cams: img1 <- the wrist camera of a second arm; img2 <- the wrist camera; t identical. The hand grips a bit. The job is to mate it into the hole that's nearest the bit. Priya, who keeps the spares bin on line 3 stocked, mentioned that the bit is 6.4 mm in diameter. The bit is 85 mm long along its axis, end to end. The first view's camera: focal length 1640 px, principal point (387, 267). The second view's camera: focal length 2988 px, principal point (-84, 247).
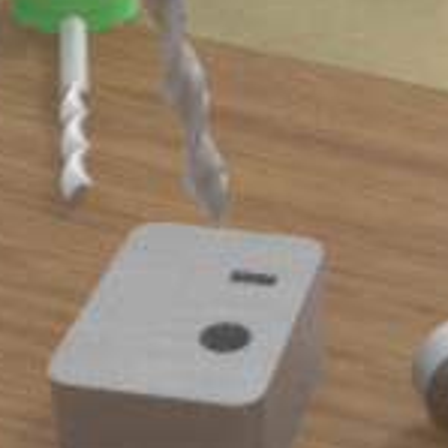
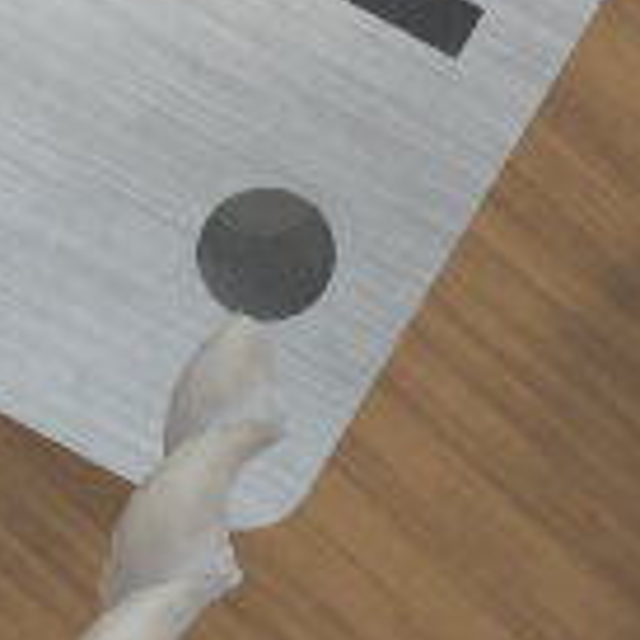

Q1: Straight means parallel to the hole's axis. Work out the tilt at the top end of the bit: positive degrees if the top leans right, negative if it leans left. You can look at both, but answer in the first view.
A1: -7.6°

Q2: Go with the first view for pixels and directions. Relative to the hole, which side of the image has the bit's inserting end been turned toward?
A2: Right

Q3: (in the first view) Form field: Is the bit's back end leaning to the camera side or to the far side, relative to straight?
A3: The back end leans 9.5° to the camera side.

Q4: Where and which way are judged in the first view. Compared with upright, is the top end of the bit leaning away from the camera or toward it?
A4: toward

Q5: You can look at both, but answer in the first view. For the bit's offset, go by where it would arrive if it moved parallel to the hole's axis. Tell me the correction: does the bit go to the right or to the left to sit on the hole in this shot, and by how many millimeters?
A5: To the right, 1.3 millimeters

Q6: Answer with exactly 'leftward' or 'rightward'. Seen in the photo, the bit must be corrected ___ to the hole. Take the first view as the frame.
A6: rightward

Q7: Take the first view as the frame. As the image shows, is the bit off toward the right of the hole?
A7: No
